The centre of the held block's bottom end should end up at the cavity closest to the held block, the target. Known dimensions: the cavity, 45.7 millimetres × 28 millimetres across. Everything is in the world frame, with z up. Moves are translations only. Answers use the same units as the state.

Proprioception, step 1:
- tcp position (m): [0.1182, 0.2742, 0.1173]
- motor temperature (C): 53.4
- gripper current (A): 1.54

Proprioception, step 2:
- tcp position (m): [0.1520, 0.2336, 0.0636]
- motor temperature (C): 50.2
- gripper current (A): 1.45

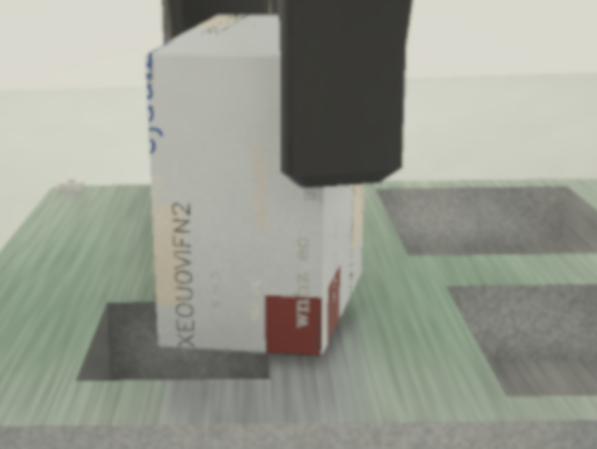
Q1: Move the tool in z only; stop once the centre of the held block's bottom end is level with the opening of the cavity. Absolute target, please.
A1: [0.1520, 0.2336, 0.0616]
